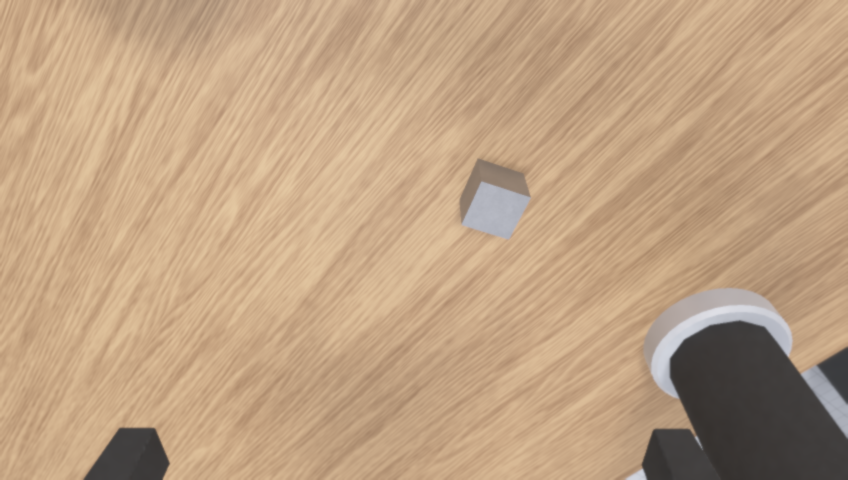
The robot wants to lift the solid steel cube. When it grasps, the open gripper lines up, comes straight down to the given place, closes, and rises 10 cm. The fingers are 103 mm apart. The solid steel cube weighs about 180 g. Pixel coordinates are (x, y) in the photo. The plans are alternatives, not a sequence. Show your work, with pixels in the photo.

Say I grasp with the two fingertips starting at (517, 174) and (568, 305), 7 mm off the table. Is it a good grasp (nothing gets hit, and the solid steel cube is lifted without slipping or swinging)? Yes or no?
Way in: a finger hits the solid steel cube at (511, 196).
Answer: No

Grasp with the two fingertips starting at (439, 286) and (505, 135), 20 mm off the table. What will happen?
Way in: clear.
The fingers overlap it by 9 mm from their tips.
Width at the pads: 29 mm
Once gripped, the pads press on it head-on.
Weight: about 180 g
Center of mass: (493, 198), 11 mm horizontally from the middle of where it's gripped
The pads can hold that.
Answer: It's held firmly, and lifts cleanly.

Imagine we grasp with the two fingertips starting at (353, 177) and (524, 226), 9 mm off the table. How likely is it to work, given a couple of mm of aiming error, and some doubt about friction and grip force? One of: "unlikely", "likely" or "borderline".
Way in: clear.
The fingers overlap it by 19 mm from their tips.
They only catch its edge, so the first finger pushes it aside.
Answer: unlikely

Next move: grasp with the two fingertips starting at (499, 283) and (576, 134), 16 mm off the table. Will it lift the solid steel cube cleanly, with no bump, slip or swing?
Way in: clear.
Between the pads: nothing. They close 5 mm to the side of it.
Answer: No.

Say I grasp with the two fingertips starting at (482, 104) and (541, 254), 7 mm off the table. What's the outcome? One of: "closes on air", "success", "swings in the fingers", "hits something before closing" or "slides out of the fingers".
Way in: clear.
The fingers overlap it by 21 mm from their tips.
They meet a corner or a slope.
That's too steep for friction to hold.
Answer: slides out of the fingers
